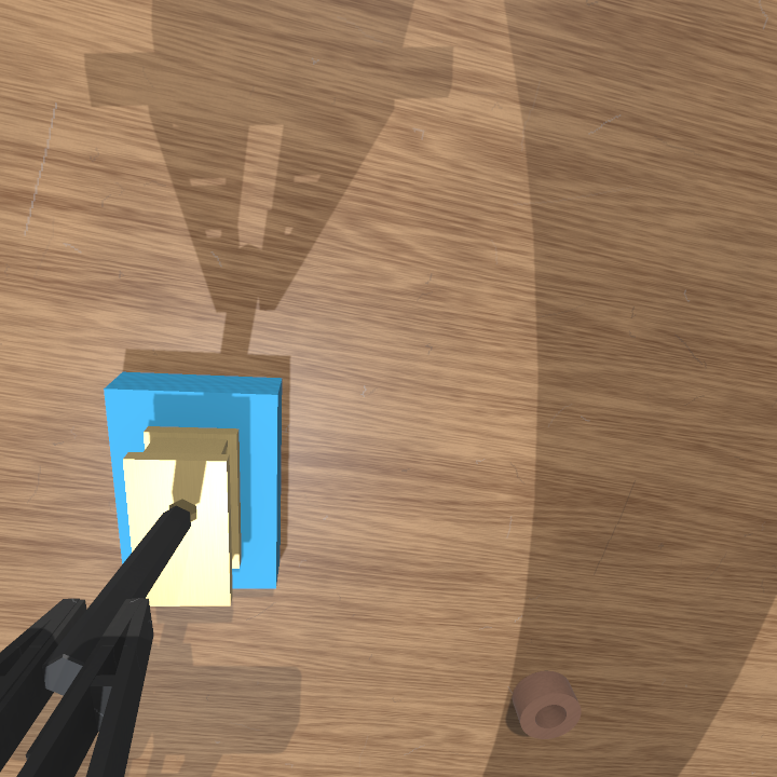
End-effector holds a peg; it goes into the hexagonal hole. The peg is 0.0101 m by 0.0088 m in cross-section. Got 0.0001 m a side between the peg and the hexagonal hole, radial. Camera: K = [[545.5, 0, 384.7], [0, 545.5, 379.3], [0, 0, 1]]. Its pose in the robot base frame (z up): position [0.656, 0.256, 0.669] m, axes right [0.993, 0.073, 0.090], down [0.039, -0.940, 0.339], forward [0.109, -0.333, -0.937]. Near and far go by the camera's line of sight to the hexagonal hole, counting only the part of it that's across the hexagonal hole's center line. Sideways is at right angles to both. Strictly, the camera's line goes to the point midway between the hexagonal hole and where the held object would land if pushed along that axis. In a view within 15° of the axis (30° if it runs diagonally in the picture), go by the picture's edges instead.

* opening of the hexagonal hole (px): (182, 512)
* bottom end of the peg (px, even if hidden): (177, 519)
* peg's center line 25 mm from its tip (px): (151, 556)
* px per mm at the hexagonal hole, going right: 3.0
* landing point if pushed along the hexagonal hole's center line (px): (183, 507)
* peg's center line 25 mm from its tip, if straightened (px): (154, 568)
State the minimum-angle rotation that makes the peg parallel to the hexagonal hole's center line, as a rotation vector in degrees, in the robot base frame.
[9, 2, 0]
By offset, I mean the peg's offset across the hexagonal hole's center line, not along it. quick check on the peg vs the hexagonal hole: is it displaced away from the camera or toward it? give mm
toward the camera, 2.0 mm
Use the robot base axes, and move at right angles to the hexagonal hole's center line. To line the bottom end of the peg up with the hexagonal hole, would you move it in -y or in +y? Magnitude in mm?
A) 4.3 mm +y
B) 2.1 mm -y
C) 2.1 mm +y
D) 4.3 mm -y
B
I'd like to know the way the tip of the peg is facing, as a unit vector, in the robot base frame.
[0.03, -0.16, -0.99]
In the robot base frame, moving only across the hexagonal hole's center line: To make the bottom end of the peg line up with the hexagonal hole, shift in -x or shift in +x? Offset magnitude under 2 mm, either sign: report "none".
none
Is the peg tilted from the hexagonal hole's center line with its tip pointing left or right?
right
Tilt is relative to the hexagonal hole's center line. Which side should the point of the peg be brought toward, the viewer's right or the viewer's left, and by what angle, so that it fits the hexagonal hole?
The viewer's left, 5°
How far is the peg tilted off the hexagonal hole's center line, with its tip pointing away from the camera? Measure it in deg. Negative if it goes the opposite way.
8
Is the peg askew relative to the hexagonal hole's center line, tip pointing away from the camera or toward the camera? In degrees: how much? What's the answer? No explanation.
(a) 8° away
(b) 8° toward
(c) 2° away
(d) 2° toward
a
